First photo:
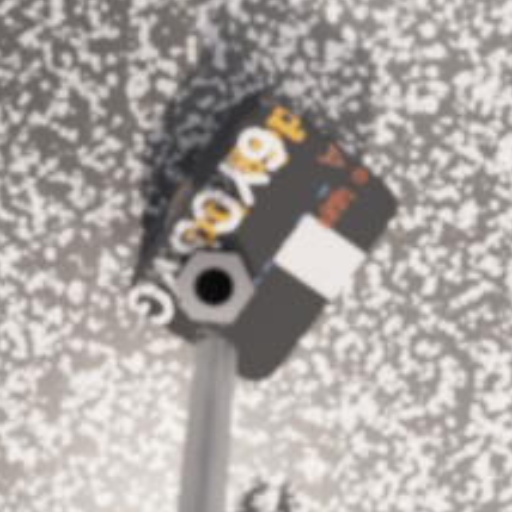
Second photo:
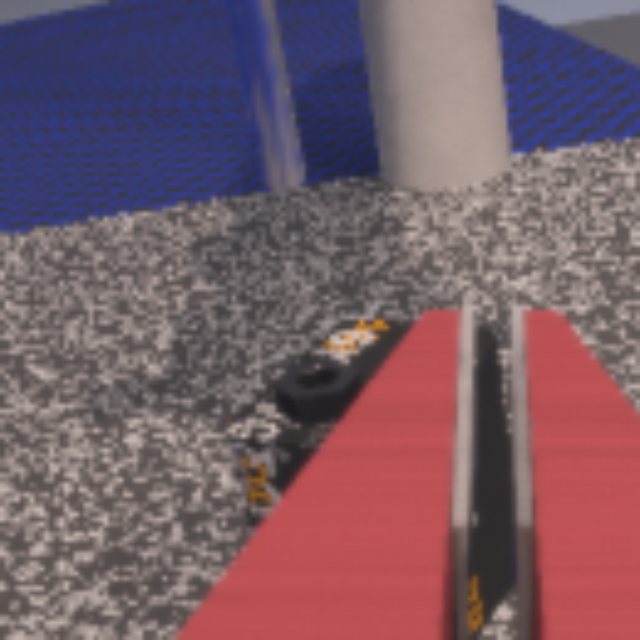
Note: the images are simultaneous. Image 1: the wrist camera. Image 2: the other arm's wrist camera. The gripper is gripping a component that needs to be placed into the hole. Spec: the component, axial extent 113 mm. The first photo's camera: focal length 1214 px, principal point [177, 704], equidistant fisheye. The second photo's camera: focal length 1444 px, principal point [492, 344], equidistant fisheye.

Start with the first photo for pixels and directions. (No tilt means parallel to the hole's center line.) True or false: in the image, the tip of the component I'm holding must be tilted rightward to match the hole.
False
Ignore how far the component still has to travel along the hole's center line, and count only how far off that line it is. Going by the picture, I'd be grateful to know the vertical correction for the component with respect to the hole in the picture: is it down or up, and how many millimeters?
Up, 3.9 mm
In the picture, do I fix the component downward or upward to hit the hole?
Fix it upward in the picture.
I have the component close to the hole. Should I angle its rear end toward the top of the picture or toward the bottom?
Top
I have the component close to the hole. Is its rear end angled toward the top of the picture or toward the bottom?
Bottom
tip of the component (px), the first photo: [215, 355]
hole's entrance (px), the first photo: [214, 286]
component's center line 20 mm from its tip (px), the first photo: [209, 415]
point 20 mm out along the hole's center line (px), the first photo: [214, 308]
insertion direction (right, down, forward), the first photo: [0.02, -0.53, 0.85]
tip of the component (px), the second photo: [284, 179]
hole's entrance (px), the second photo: [316, 377]
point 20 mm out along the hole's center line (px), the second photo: [299, 277]
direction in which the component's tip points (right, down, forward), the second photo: [0.09, 0.78, 0.62]
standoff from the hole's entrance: 39.7 mm
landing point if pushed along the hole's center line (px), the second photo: [318, 386]
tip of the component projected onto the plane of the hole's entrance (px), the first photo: [213, 305]
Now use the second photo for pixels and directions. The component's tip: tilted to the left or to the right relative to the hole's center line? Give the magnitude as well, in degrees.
2.2° right
